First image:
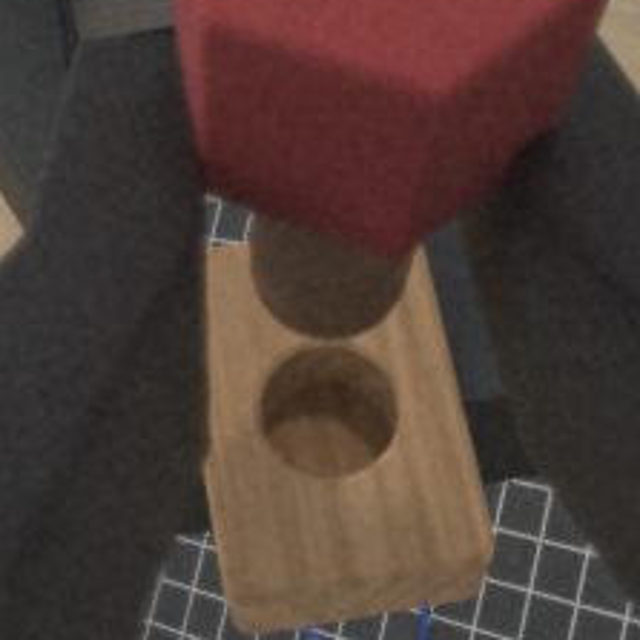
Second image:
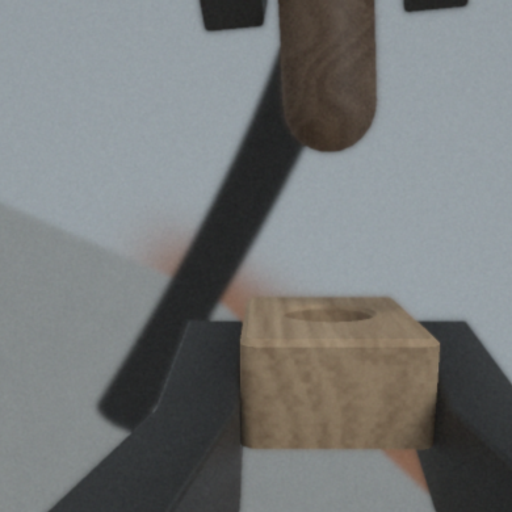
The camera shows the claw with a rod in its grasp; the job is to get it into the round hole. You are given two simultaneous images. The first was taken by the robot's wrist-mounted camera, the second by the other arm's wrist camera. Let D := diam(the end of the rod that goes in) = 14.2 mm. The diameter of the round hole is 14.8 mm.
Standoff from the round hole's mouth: 25.3 mm

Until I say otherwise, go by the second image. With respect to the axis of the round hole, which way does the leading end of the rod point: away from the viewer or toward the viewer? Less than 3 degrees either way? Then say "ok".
ok
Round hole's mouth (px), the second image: (328, 312)
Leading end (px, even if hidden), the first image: (324, 290)

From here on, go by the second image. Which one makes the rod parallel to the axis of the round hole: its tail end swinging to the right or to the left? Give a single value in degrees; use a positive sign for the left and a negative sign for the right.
-3.6

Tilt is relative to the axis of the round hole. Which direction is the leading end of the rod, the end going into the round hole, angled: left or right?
right
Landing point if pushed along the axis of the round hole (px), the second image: (328, 316)
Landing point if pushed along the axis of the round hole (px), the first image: (325, 381)
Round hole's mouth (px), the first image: (328, 408)
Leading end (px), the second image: (331, 152)
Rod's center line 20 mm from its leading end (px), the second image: (326, 9)
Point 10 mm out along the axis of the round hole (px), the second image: (329, 251)
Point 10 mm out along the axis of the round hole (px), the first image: (328, 377)

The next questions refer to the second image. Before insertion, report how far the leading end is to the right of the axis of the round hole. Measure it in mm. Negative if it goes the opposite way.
0.0

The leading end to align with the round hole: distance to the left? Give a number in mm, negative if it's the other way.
0.0

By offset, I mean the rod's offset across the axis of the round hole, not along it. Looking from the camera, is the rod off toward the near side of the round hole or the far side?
Near side

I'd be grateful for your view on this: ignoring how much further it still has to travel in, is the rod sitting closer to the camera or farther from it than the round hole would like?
closer
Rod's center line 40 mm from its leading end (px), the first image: (358, 81)

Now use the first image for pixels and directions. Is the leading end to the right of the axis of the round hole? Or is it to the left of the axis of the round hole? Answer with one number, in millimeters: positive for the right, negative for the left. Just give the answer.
-0.3
